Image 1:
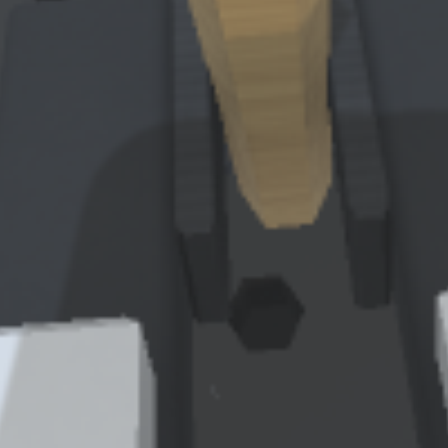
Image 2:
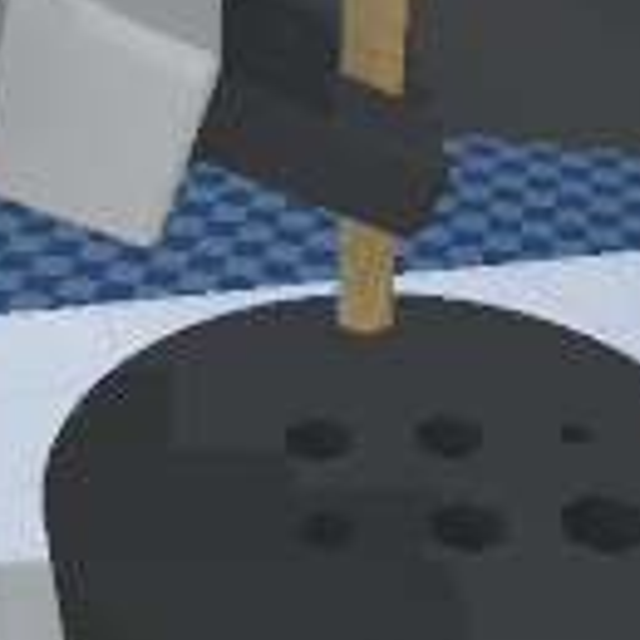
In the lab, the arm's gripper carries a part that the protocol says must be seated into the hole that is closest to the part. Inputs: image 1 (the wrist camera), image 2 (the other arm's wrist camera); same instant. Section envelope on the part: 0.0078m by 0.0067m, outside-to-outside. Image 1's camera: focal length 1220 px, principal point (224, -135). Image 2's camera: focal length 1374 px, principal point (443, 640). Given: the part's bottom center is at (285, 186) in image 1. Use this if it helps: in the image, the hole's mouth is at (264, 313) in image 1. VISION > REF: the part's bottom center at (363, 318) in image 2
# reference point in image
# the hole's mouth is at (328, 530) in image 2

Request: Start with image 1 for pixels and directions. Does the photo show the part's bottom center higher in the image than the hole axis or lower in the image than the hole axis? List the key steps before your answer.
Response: Bottom at (285, 186), hole at (264, 313)
Gap along the axis ≈ 38.6 mm
Pushed straight in, it lands at (297, 274)
Its miss has a component of 38.7 px toward the top of the picture
Scale that way ≈ 9.3 px/mm
Offset = 38.7 / 9.3 = 4.2 mm
So: higher
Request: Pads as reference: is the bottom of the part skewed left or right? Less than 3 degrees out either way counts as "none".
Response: none
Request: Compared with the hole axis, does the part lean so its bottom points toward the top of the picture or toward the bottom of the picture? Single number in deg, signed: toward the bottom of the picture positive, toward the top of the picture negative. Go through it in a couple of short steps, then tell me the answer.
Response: Bottom at (285, 186)
30 mm back along its center line: (269, 67)
If it were straight, that would be at (269, 67)
The difference has a component of 0.4 px toward the bottom of the picture
At about 14.91 px/mm, that's 0.4 / 14.91 = 0.0 mm
Its top leans asin(0.0 / 30) = 0° that way
So: 0
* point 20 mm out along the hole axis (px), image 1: (254, 279)
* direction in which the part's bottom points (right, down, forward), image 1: [0.08, 0.48, 0.87]
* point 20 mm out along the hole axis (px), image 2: (330, 420)
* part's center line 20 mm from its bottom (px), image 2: (368, 171)
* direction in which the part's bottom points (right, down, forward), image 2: [-0.07, 0.72, 0.69]
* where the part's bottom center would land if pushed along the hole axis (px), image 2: (356, 547)
